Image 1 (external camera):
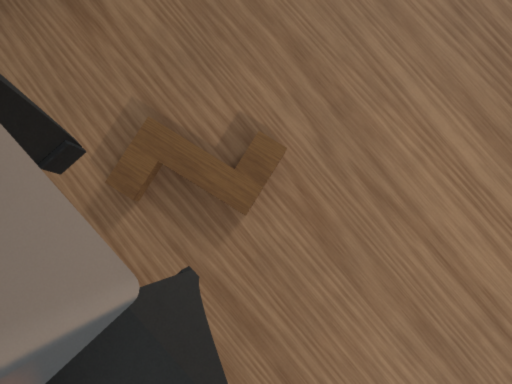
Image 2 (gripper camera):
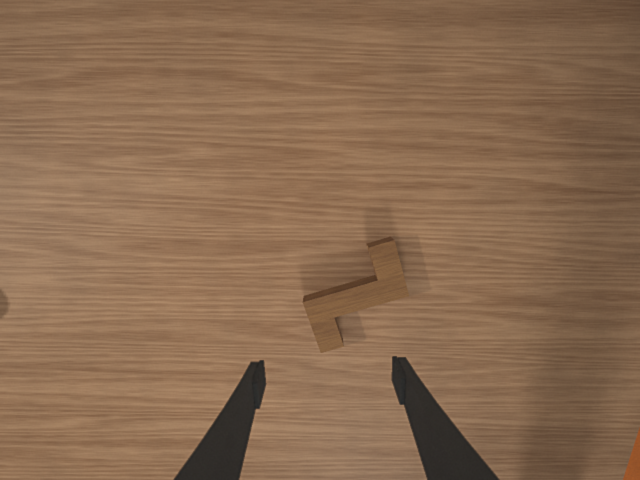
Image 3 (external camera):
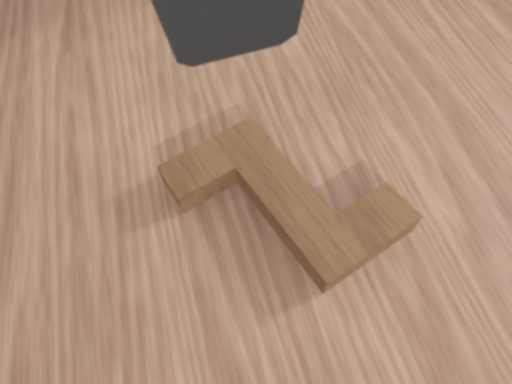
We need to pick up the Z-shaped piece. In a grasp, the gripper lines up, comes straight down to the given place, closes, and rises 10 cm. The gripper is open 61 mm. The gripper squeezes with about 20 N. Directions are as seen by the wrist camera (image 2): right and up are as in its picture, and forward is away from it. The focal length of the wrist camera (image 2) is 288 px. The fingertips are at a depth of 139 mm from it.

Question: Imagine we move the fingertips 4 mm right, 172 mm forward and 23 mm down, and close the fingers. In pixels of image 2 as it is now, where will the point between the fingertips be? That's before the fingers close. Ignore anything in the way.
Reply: [327, 319]

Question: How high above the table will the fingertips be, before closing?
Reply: 8 mm

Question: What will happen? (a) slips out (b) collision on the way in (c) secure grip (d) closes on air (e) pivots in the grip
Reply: c

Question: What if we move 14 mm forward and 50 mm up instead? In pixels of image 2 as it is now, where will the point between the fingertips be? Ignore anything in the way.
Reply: [327, 264]

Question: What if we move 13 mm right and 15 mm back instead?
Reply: [358, 385]

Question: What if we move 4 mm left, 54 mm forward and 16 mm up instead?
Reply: [320, 310]

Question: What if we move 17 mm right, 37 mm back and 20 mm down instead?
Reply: [378, 472]

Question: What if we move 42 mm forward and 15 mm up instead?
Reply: [326, 316]

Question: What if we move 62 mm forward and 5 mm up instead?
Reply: [325, 322]

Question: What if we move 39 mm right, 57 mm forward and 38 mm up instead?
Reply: [383, 275]

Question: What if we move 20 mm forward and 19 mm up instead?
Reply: [327, 319]
